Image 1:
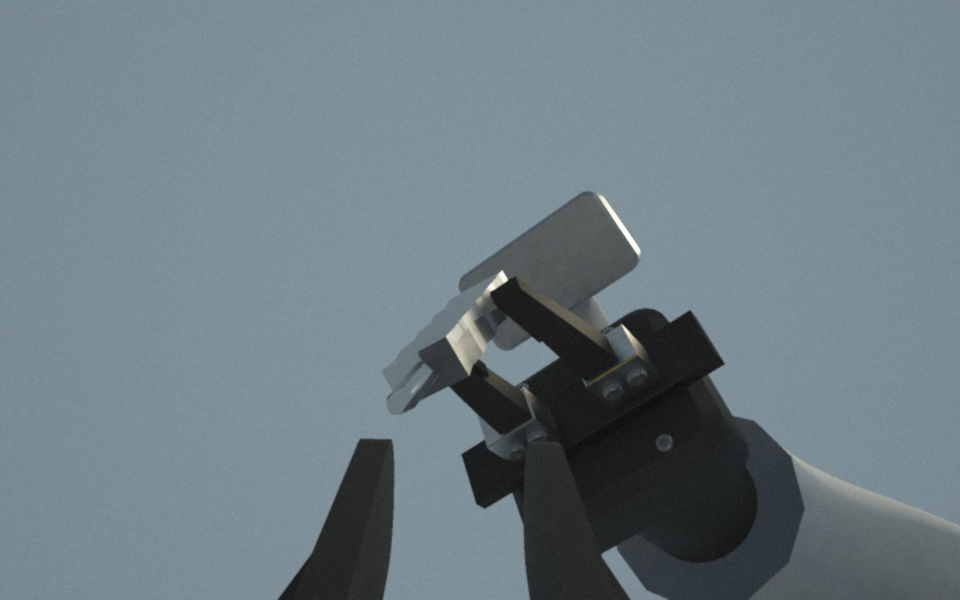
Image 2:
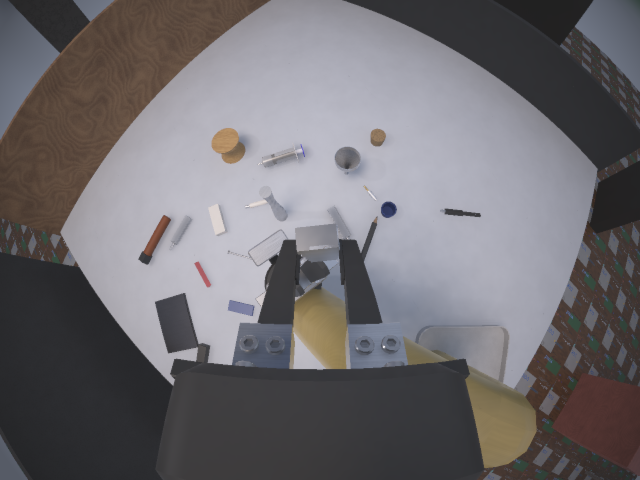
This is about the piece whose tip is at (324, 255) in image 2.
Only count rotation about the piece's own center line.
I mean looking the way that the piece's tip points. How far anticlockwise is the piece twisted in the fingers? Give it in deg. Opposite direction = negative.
6

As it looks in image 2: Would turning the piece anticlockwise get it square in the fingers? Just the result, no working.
No

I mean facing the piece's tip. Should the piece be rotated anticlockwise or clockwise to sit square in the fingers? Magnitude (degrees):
Anticlockwise, 6°
